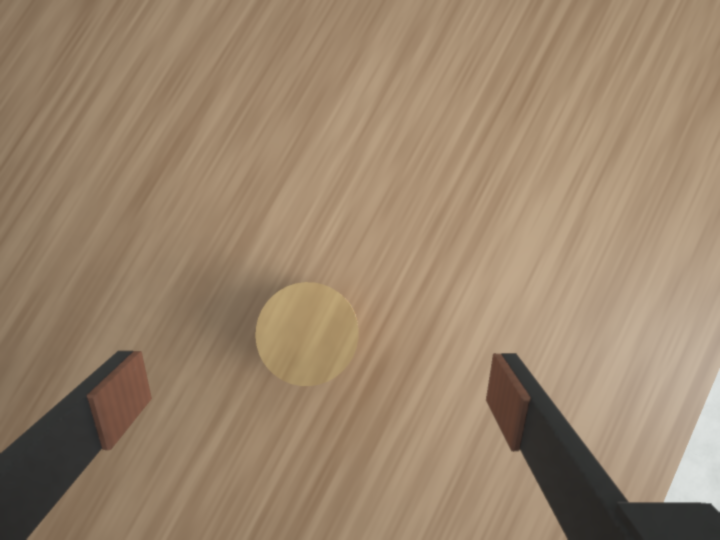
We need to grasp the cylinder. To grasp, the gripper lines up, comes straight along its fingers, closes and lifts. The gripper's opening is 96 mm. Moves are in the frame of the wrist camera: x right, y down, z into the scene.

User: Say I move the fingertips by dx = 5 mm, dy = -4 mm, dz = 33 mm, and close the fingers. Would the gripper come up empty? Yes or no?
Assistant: No

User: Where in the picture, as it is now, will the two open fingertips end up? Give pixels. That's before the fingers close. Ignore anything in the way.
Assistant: [213, 338] and [470, 339]
